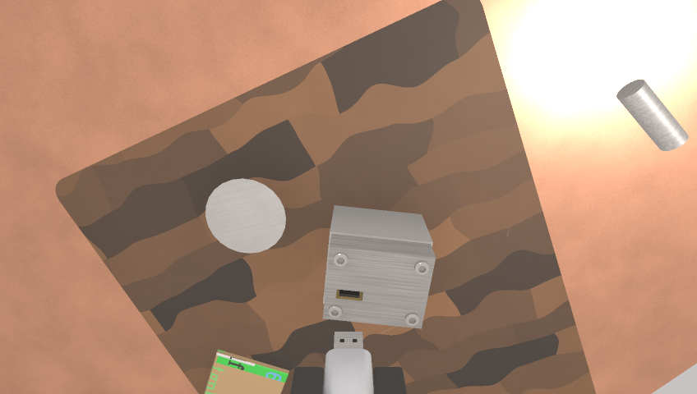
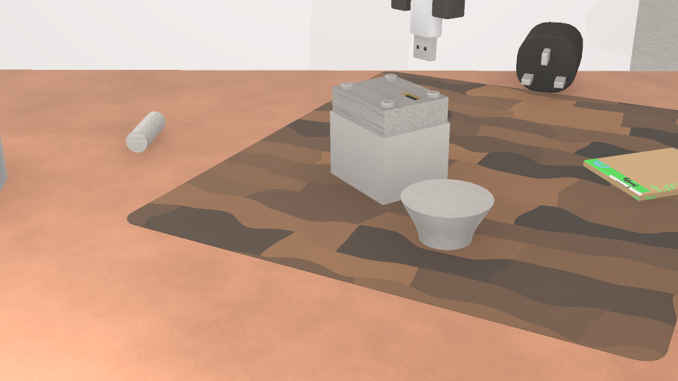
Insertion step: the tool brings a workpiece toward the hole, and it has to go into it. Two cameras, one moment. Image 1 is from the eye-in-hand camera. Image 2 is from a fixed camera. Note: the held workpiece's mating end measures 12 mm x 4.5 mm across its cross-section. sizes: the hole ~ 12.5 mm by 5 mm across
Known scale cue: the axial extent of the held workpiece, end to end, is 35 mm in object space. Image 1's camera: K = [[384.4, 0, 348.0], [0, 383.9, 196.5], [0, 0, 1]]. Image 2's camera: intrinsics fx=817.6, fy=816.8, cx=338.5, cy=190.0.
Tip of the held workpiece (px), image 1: (348, 335)
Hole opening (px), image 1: (349, 295)
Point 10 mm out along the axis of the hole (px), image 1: (349, 308)
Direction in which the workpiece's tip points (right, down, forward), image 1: [0.00, -0.37, 0.93]
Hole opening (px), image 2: (411, 96)
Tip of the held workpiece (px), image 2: (424, 58)
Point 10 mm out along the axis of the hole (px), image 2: (411, 76)
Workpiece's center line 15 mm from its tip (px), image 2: (425, 28)
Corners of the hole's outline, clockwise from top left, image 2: (399, 93), (407, 92), (422, 98), (414, 100)
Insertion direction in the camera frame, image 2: [0.01, 0.91, 0.41]
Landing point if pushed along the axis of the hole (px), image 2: (423, 93)
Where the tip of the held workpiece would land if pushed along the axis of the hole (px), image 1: (349, 310)
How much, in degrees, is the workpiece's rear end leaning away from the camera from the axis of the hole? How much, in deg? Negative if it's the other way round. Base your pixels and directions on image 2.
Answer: 2
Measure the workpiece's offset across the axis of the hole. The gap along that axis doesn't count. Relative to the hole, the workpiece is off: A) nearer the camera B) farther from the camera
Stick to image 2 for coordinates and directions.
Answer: B
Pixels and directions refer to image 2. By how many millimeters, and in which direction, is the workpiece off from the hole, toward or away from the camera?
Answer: 5.6 mm away from the camera
